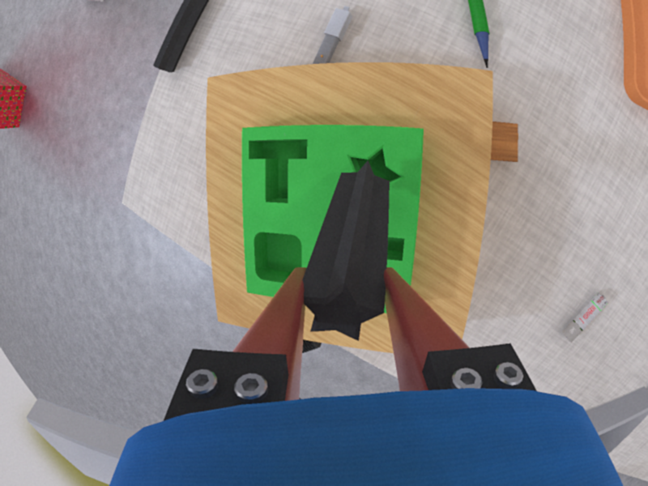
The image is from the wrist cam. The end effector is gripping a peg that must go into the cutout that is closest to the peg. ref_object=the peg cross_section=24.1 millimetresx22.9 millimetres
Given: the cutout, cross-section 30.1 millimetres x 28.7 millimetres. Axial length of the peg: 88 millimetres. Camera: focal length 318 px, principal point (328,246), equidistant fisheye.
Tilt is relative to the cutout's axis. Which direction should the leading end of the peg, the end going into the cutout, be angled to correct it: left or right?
right

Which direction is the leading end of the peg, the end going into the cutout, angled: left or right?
left

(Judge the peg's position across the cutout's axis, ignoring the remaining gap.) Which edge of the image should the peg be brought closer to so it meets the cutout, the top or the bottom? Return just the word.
top

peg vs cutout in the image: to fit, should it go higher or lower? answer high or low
high

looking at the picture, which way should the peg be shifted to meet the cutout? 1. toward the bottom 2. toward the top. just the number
2

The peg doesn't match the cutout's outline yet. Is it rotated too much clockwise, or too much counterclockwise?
It's rotated too much counterclockwise.

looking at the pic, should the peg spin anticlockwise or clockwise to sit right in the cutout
clockwise

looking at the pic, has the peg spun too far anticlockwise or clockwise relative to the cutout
anticlockwise

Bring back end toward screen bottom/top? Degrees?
Toward screen top, 20°

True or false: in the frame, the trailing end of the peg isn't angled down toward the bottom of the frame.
False

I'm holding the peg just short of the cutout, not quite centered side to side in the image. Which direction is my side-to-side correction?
Rightward.

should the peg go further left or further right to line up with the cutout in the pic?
further right

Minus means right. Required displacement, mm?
-2 mm
